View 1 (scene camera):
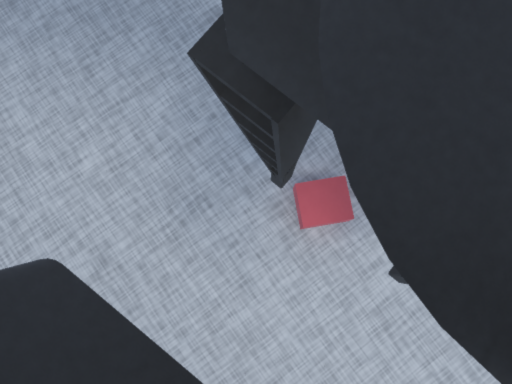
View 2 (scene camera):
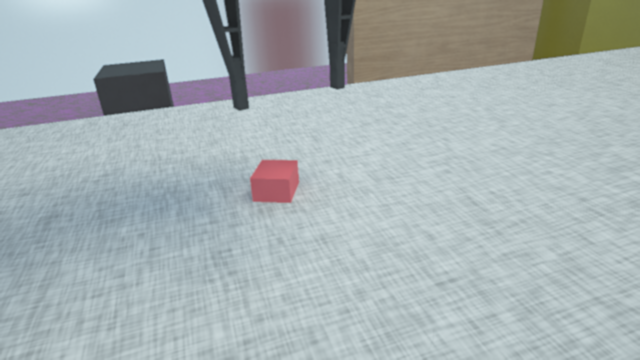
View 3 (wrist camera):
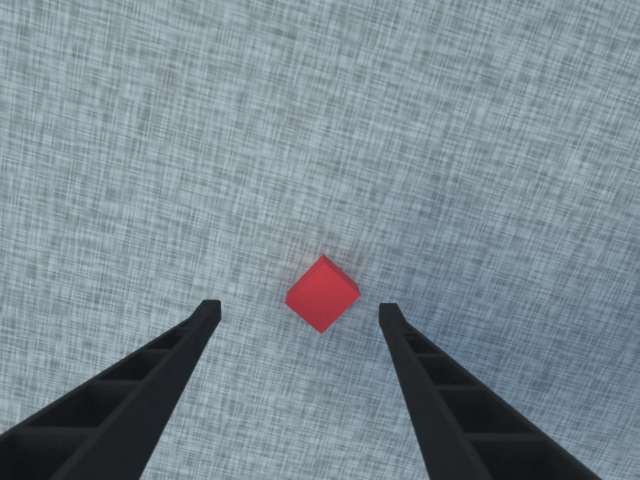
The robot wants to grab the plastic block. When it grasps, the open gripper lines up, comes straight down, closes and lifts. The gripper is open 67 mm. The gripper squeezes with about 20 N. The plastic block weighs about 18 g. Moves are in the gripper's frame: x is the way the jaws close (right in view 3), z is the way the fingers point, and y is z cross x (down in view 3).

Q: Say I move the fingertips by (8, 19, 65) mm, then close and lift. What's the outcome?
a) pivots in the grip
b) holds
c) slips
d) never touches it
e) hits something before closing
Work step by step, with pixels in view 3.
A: Open fingertips: (262, 297) and (371, 299)
Their height above the table: 11 mm
Way in: clear.
The fingers overlap it by 9 mm from their tips.
Width at the pads: 41 mm
Once gripped, the pads press on it about 10° from head-on.
Weight: about 18 g
Center of mass: (322, 293), 4 mm horizontally from the middle of where it's gripped
The pads can hold that.
Answer: b

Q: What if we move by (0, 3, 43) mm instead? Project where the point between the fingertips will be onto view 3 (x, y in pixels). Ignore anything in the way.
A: (303, 284)

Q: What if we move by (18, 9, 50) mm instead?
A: (335, 291)

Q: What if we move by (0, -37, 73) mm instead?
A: (306, 204)

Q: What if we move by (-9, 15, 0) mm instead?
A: (279, 343)

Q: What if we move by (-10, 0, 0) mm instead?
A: (275, 310)

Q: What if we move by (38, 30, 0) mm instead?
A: (384, 376)

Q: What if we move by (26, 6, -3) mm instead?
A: (360, 329)

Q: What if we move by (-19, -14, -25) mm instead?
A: (243, 302)
